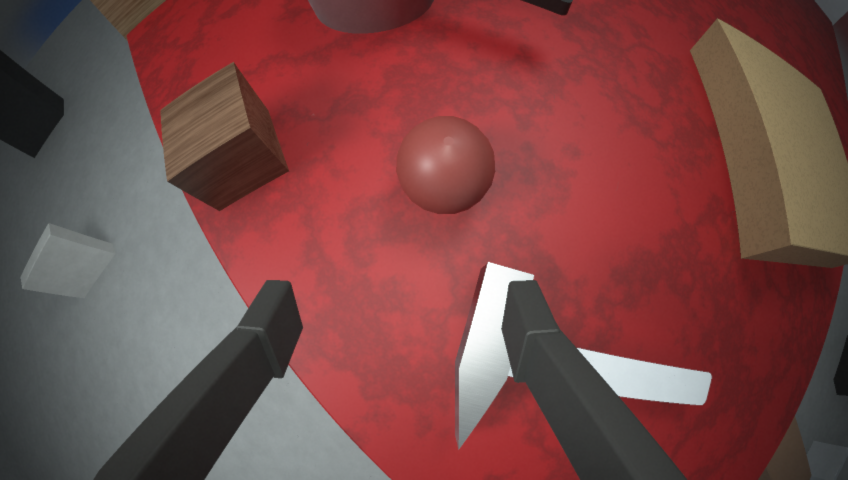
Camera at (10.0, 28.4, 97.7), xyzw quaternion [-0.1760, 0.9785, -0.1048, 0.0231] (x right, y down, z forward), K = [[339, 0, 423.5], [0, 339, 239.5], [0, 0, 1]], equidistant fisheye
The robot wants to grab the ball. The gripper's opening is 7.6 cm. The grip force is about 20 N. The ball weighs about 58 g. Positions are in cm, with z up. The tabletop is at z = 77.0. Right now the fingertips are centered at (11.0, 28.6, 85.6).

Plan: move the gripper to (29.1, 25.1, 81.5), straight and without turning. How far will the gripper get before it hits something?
About 12.4 cm

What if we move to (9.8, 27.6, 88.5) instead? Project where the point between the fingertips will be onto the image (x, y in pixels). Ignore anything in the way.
(440, 288)

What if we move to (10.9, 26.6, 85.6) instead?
(419, 257)

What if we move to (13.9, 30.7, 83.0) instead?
(325, 330)

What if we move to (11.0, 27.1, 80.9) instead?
(417, 281)
